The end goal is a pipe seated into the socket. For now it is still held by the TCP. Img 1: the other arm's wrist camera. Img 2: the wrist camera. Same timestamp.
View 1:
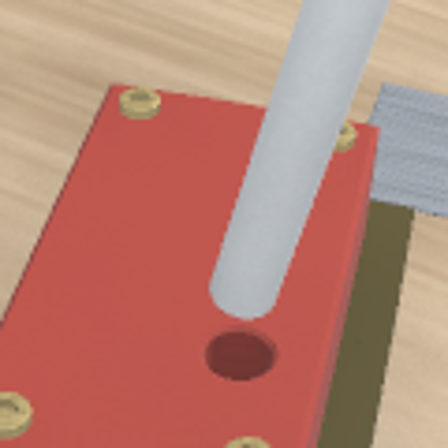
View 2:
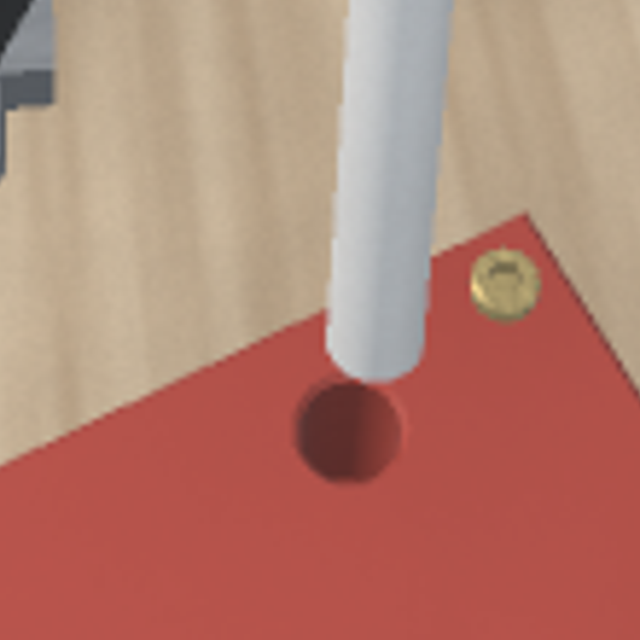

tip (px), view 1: (242, 292)
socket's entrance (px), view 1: (238, 352)
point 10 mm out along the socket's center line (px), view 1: (243, 286)
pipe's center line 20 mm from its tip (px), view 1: (288, 163)
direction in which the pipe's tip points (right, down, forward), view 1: [-0.22, 0.54, 0.81]
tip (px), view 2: (374, 341)
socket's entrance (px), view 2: (350, 428)
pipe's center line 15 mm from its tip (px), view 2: (387, 183)
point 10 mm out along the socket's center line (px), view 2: (358, 355)
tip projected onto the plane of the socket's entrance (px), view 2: (366, 417)
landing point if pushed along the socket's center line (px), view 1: (237, 361)
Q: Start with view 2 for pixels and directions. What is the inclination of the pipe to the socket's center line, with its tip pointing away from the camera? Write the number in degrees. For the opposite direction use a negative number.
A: -12.1
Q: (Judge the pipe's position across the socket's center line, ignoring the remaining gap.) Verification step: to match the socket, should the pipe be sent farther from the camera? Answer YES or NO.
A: NO
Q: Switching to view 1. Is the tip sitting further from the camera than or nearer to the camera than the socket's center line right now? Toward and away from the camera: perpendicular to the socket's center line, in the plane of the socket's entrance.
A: nearer
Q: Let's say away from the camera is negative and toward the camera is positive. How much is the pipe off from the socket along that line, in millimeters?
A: +1.4 mm
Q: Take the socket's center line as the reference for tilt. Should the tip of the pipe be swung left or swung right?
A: It should be swung right.
